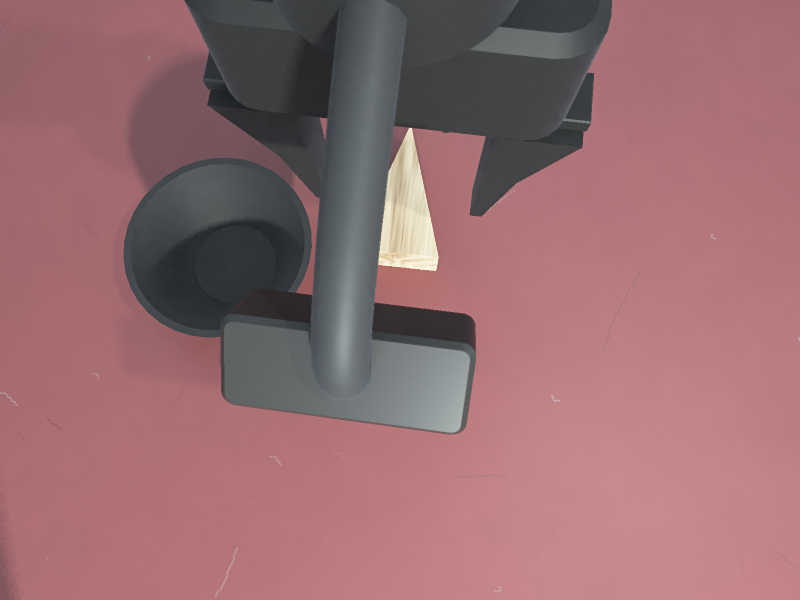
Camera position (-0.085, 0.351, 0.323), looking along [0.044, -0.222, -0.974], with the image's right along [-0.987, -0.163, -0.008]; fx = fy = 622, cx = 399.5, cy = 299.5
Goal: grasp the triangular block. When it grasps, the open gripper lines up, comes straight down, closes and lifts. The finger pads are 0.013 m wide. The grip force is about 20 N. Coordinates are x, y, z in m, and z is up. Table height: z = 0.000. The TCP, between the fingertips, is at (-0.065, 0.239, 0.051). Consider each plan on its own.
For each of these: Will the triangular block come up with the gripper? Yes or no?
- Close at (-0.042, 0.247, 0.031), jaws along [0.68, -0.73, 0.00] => No
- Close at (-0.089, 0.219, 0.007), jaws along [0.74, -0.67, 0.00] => No
